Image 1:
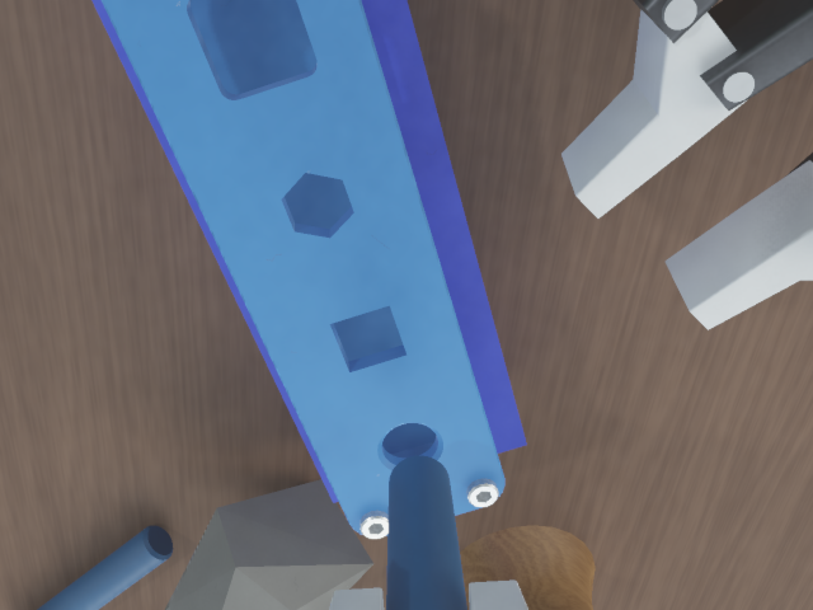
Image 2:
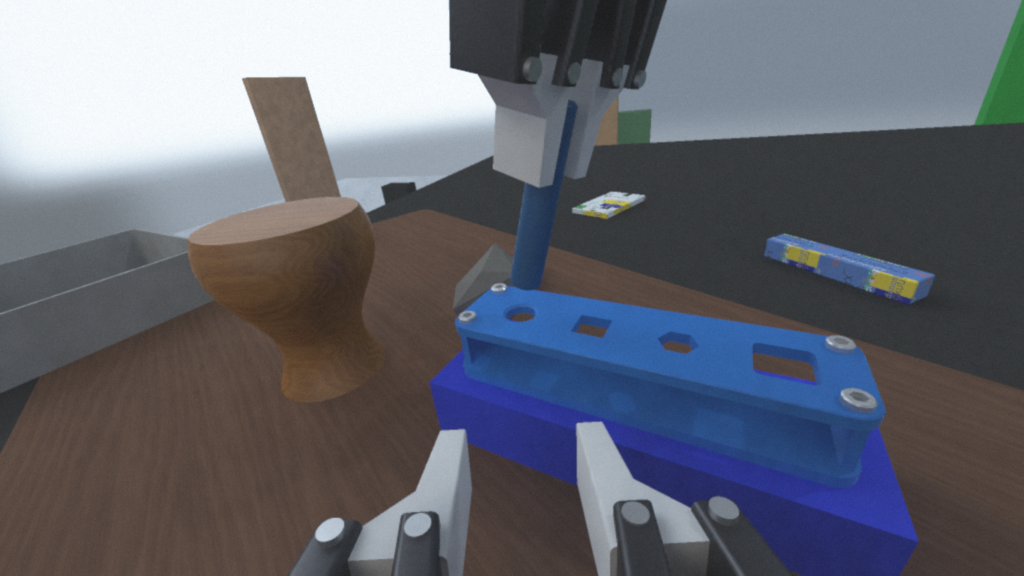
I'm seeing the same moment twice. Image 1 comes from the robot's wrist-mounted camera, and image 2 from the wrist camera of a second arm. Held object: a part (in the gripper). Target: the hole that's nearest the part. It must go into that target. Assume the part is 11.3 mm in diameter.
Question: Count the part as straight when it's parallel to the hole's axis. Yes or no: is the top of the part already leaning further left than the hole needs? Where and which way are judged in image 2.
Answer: no

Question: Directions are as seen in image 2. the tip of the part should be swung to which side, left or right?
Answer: right

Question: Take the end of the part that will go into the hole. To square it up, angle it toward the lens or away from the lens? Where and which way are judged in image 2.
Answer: Toward the lens

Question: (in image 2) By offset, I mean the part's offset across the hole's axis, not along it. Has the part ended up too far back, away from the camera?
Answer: No

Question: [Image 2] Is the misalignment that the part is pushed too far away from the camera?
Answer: No

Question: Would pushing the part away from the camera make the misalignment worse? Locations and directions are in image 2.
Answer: No

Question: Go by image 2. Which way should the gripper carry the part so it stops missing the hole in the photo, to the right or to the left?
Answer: It should carry it to the left.

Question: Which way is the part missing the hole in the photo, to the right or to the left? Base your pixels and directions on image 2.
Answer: It's missing it to the right.

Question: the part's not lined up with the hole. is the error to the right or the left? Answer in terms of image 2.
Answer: to the right
